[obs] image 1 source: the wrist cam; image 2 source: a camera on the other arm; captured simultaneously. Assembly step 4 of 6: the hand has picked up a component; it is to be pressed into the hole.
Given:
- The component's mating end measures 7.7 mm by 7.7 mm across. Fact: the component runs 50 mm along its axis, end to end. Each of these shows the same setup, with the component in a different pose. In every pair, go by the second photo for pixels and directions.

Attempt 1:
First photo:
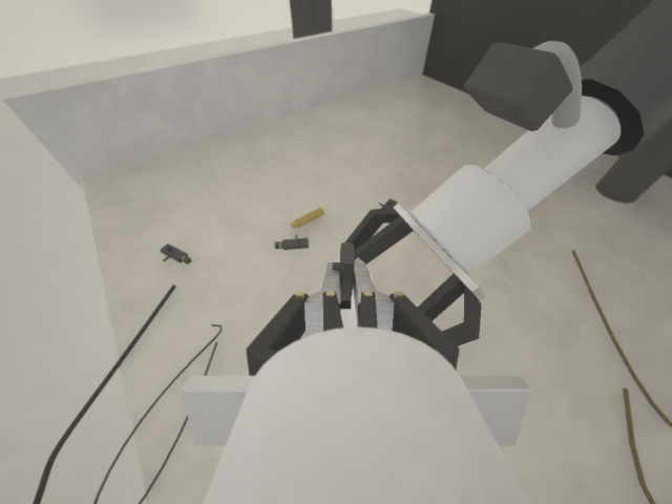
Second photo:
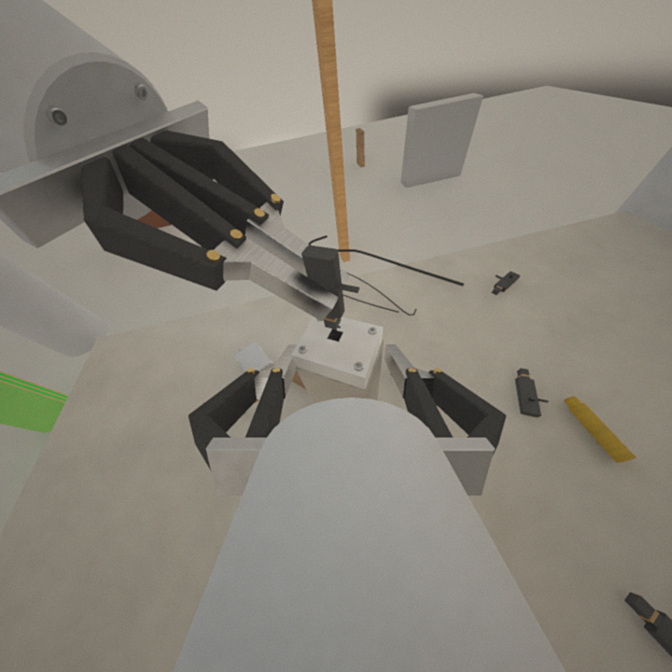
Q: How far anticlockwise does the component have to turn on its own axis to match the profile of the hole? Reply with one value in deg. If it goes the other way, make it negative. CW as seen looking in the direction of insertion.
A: 0
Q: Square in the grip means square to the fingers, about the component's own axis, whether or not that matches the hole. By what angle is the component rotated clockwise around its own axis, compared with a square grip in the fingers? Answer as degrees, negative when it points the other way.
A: 0
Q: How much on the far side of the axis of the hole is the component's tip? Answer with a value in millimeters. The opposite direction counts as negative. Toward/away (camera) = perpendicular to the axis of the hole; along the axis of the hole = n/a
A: 0.0
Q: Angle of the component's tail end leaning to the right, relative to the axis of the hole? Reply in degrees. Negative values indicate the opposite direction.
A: 0
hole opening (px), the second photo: x=335, y=335

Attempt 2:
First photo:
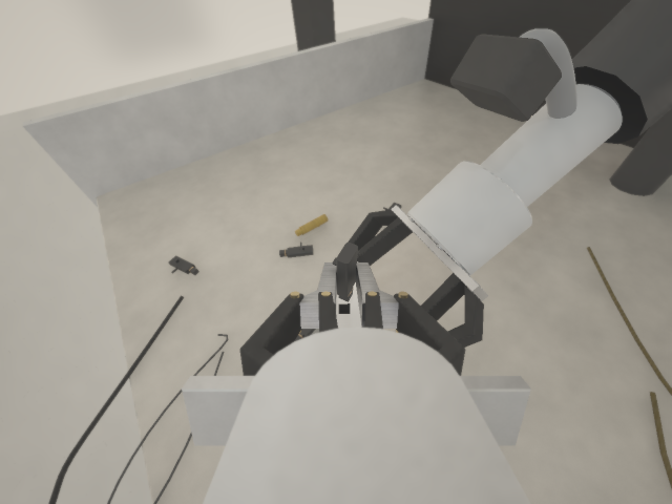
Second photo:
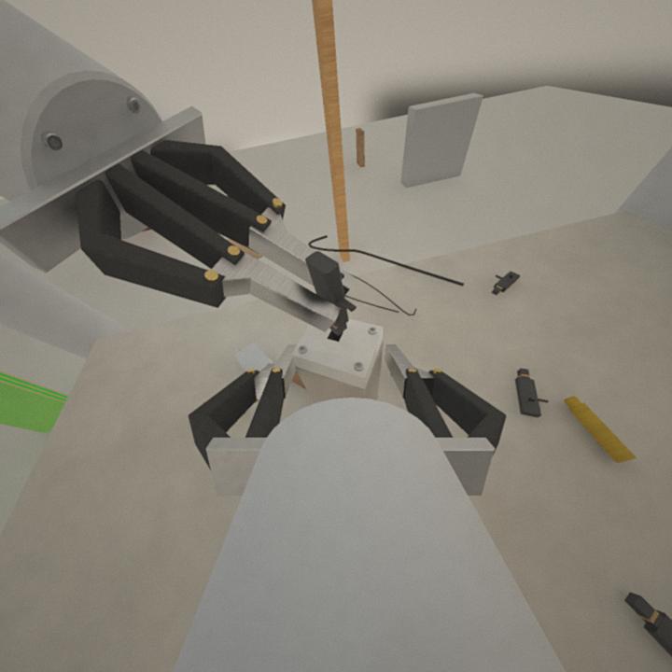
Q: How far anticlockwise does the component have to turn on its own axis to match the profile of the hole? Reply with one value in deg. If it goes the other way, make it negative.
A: +26
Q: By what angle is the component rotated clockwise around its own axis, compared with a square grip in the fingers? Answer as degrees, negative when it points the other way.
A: +26
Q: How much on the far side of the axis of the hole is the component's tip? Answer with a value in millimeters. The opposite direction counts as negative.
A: -3.5
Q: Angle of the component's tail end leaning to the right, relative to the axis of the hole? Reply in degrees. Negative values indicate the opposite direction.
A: -3
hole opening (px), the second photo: x=335, y=335

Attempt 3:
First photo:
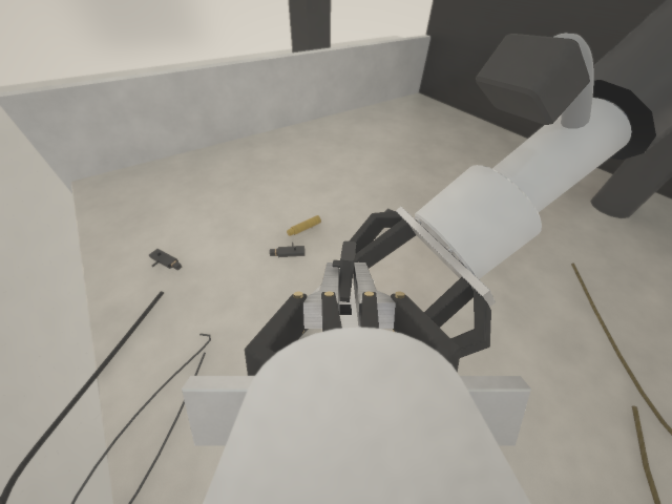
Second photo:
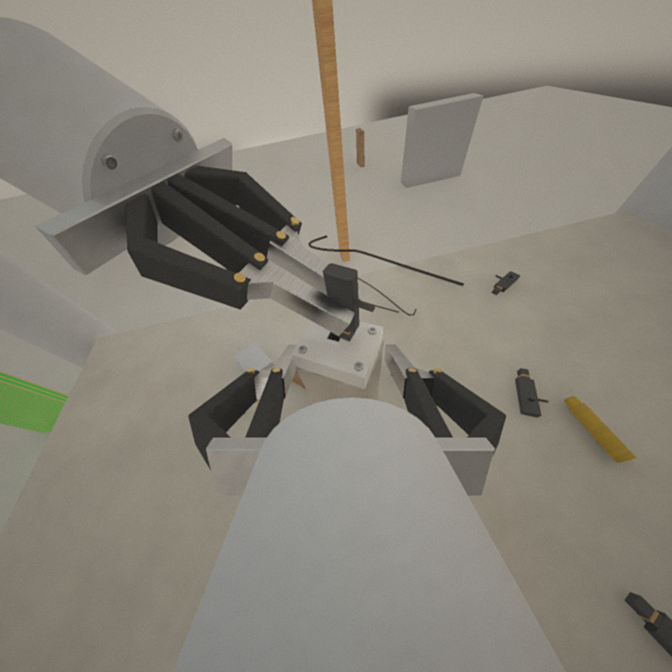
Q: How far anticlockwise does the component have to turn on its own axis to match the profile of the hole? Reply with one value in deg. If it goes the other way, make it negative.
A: +7
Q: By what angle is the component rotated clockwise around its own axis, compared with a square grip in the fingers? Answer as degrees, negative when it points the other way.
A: +7
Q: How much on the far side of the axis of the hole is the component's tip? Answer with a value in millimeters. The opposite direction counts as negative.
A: -3.5
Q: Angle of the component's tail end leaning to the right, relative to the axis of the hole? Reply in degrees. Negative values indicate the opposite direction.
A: 0
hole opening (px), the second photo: x=335, y=335

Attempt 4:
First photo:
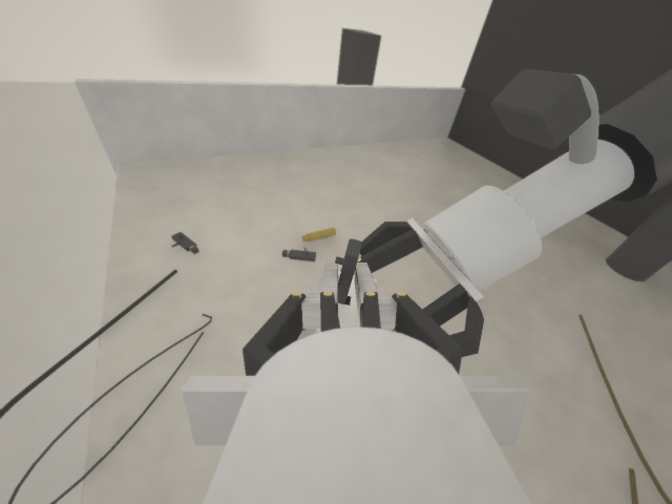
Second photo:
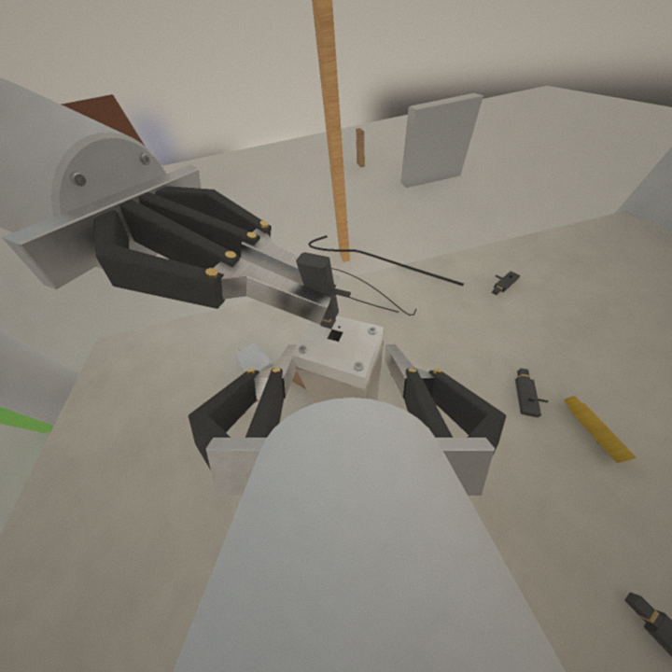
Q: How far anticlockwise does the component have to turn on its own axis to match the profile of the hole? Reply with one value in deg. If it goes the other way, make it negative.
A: +3
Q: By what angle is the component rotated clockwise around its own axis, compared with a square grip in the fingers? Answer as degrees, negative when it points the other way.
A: +11
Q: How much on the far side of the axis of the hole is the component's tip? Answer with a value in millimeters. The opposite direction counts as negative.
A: +5.9
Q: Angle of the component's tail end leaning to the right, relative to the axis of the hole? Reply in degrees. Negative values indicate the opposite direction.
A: -1
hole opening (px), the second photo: x=335, y=335

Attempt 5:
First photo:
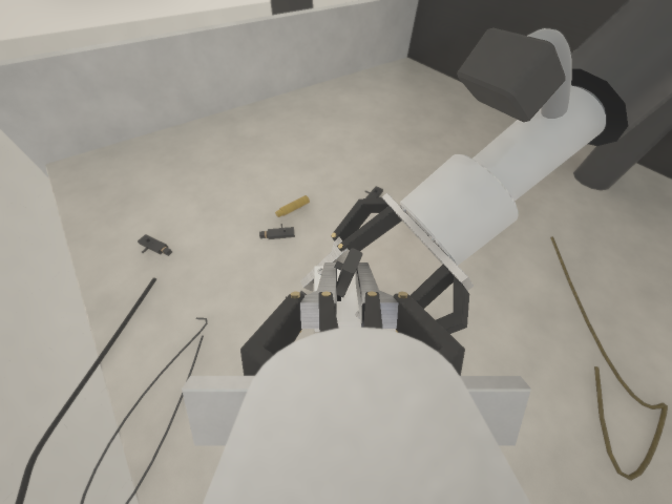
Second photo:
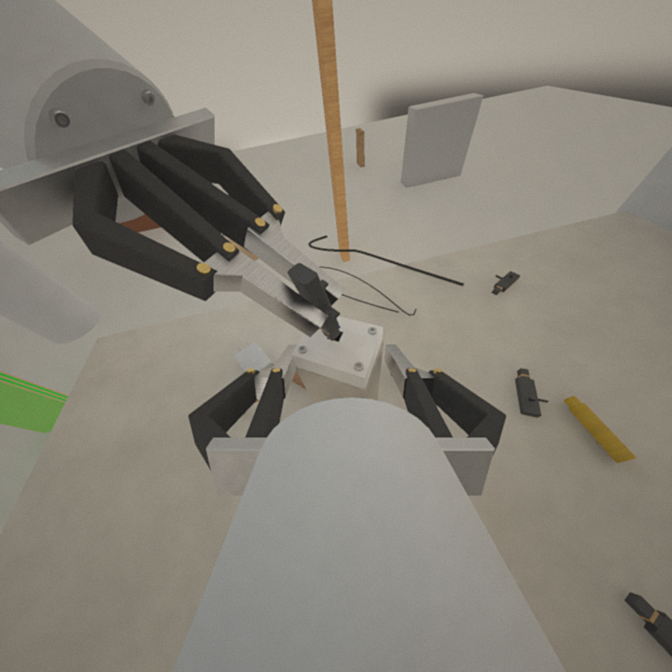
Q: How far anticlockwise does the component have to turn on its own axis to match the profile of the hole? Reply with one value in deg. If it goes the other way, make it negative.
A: +25
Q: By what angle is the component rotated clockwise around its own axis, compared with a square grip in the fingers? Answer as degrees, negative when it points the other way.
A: +23
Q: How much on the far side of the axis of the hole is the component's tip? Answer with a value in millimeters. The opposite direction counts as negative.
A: -3.5
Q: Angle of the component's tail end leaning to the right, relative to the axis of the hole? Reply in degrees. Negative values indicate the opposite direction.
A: -9
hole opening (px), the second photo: x=335, y=335

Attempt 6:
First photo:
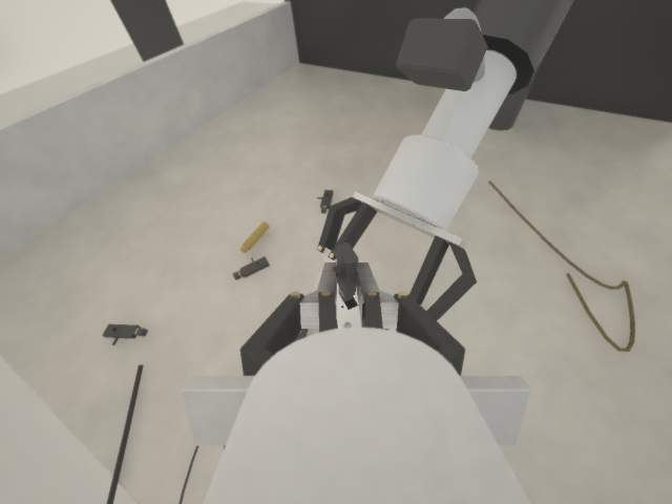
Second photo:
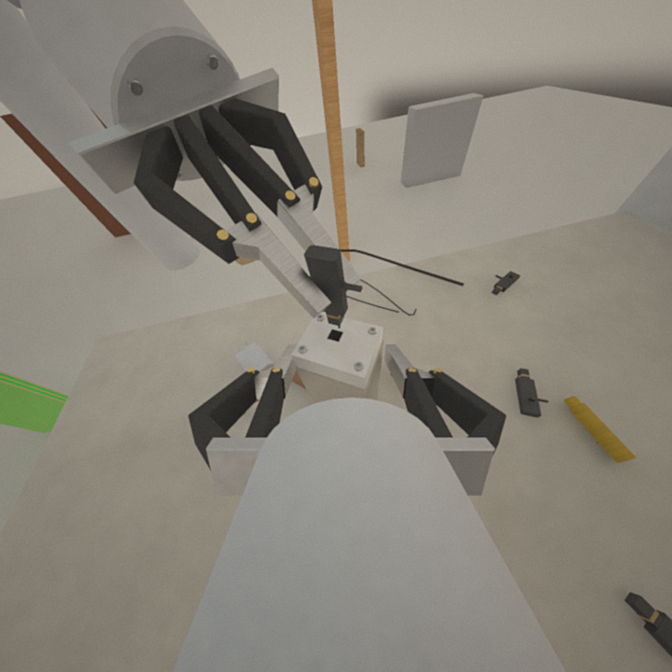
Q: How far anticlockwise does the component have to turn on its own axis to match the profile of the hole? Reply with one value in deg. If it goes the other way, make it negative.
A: 0
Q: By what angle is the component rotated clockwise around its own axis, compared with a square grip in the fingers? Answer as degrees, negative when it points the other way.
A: -25
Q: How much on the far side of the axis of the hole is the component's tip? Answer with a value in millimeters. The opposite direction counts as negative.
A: +2.3
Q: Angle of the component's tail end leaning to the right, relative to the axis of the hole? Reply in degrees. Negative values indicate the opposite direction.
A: -2
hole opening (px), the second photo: x=335, y=335
